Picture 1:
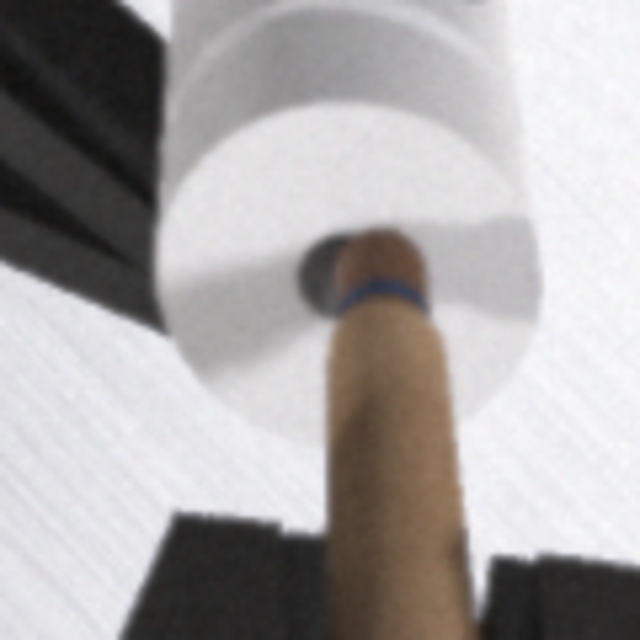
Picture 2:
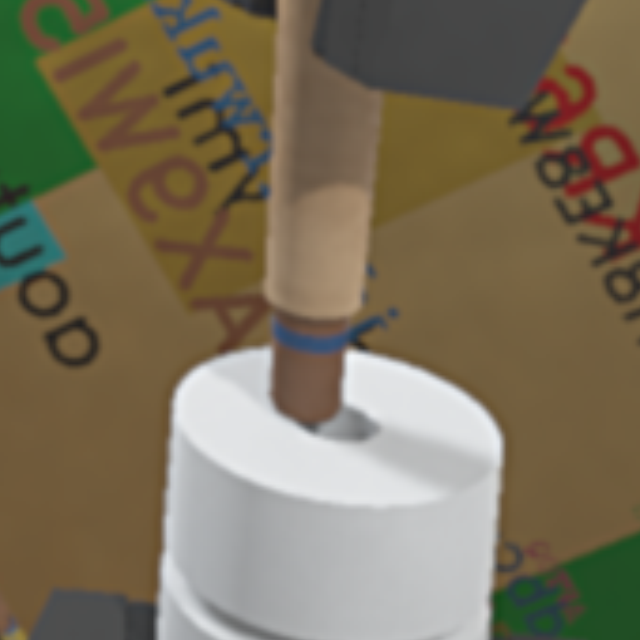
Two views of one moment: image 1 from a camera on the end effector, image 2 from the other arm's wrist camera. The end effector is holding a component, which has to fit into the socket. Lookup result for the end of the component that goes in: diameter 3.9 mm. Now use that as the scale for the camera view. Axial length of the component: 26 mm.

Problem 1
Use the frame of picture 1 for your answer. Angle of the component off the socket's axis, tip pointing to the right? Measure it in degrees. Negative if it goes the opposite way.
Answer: 0

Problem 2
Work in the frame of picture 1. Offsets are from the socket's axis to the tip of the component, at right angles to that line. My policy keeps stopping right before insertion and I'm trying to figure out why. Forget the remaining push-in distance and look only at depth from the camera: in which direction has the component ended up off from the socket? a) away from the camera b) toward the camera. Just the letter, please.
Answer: b

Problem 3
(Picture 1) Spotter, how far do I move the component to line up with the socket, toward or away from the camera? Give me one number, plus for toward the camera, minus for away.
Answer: -1 mm

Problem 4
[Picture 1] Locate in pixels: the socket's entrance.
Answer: [349, 279]

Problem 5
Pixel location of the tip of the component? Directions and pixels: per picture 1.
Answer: [381, 261]

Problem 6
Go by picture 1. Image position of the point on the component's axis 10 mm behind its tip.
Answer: [390, 429]

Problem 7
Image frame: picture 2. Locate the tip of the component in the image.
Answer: [304, 408]

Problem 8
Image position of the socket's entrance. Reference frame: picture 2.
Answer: [336, 420]

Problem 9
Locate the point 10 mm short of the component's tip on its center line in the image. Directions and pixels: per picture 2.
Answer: [319, 214]

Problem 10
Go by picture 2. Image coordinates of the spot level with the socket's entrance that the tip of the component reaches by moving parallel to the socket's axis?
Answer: [304, 411]

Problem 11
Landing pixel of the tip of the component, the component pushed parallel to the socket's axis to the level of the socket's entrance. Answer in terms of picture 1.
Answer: [381, 259]
